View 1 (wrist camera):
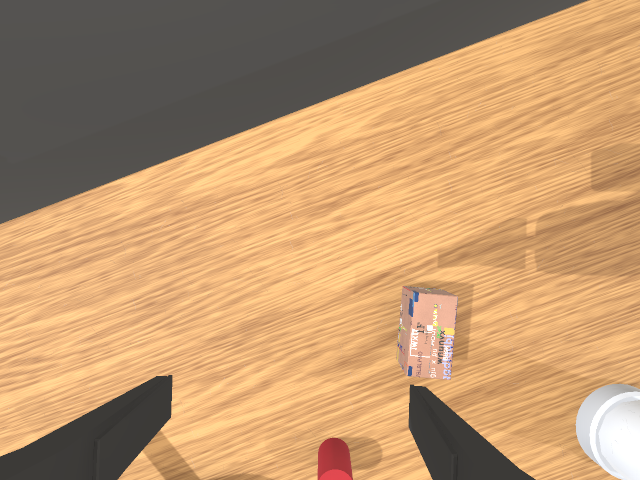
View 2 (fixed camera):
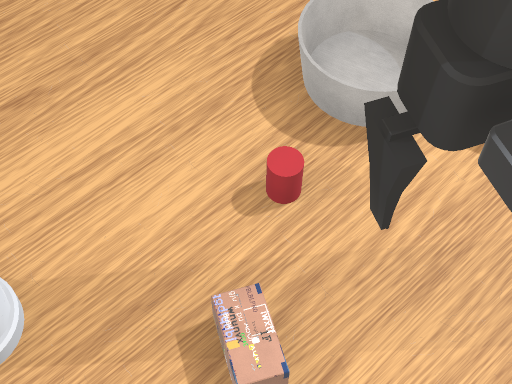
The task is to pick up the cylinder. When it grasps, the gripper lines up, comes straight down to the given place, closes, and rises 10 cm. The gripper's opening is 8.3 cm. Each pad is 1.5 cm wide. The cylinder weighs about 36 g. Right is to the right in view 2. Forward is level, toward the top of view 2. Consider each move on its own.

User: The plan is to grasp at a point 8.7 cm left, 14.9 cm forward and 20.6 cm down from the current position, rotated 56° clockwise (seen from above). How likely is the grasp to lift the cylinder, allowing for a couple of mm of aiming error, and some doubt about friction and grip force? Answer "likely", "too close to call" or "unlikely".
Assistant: likely

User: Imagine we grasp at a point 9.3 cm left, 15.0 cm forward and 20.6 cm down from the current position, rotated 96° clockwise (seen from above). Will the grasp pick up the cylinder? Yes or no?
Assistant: Yes

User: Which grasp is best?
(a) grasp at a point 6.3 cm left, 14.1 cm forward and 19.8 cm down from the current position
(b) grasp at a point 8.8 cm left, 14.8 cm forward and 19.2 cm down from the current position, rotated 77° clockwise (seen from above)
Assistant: (b)

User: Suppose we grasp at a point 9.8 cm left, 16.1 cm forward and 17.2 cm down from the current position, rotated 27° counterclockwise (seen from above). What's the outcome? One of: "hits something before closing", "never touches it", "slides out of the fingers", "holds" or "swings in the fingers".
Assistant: never touches it

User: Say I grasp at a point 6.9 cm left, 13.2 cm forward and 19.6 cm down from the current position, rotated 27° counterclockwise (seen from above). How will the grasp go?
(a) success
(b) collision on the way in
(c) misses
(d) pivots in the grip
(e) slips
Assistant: e

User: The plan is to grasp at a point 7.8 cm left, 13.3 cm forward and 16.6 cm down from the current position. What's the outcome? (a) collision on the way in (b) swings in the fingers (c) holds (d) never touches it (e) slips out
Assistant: d
